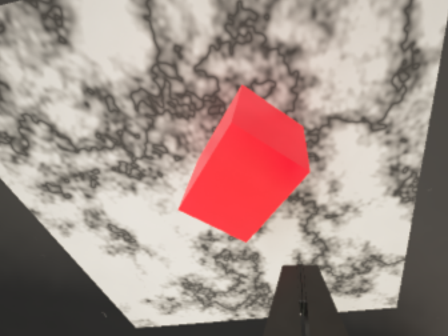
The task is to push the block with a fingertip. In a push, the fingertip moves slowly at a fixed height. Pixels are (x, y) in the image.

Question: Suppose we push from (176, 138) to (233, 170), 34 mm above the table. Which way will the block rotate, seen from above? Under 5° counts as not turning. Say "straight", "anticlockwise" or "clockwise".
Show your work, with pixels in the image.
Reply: In the image, it goes mostly right.
The center of mass is at (244, 165). Projected to the push's height, it's at (242, 174).
The push's line passes through the center of mass.
Pushing right, through the center of mass, slides it with almost no turn.
Answer: straight
